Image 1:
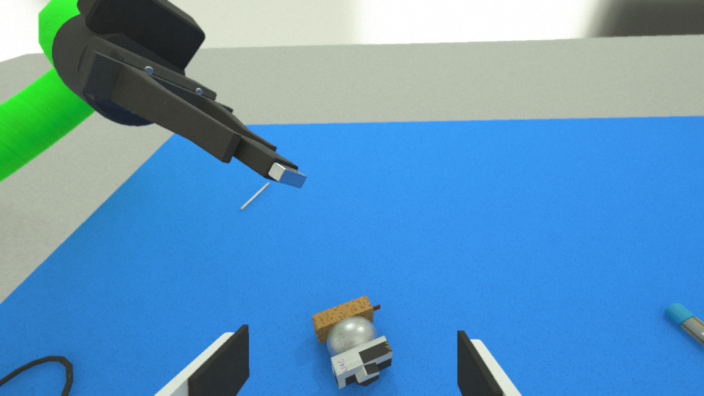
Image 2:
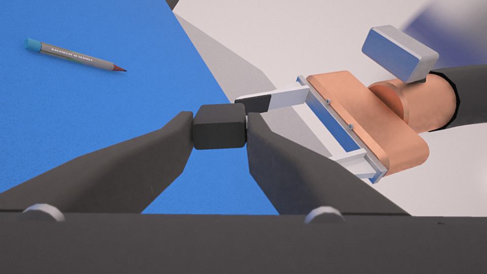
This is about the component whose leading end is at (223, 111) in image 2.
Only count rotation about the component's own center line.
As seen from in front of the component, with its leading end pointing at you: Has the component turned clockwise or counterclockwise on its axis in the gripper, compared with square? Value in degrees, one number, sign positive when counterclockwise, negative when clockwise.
-4

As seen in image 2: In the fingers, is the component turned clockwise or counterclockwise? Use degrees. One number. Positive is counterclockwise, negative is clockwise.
4

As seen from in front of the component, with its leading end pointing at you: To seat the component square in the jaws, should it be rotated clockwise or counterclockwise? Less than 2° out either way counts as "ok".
counterclockwise

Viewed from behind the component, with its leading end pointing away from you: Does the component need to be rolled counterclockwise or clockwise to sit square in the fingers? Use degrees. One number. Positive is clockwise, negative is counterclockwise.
4
